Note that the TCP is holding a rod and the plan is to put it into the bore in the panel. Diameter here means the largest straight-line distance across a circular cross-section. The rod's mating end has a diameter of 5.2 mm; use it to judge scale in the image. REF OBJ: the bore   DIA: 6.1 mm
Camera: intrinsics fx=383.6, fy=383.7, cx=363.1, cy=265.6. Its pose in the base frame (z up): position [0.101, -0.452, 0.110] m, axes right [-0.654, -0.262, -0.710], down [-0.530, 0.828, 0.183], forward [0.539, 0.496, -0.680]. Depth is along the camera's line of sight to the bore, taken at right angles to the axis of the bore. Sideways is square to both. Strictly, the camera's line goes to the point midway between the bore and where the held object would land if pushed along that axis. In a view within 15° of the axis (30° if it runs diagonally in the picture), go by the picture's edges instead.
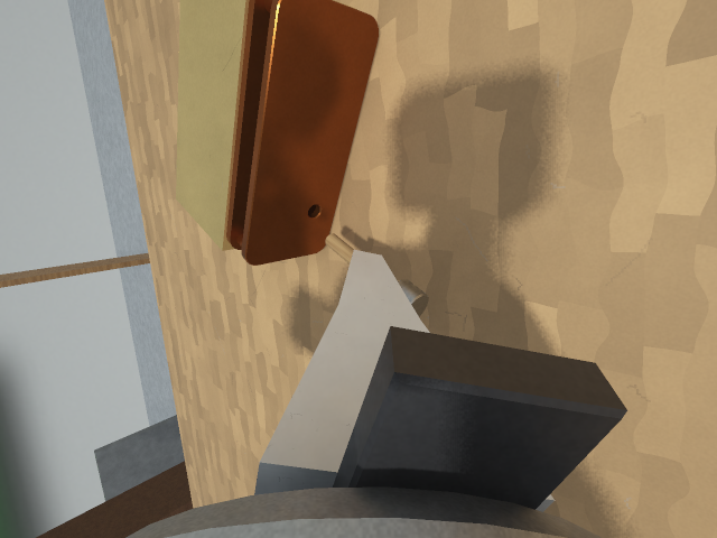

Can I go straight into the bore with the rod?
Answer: No. Move the rod 5 mm up in the image and 3 mm away from the camera. Then guide it straight in.
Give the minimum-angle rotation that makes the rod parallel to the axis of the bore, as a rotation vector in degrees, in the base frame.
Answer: [0, -1, 0]
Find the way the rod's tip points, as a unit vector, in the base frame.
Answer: [1.00, 0.00, -0.02]
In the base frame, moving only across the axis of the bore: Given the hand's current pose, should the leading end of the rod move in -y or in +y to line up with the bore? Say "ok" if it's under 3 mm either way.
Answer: ok
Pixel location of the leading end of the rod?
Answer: (330, 239)
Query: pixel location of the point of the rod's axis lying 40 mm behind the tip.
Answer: (404, 301)
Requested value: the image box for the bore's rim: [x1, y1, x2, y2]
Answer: [308, 205, 320, 218]
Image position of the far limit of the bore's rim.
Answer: (318, 214)
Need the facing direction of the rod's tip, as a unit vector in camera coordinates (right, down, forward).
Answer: [-0.64, -0.53, 0.55]
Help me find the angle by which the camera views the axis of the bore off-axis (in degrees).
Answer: 47°
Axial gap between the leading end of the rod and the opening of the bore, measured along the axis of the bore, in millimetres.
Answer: 18 mm
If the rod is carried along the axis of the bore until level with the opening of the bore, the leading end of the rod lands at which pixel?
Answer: (303, 217)
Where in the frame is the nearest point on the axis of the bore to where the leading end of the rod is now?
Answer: (342, 233)
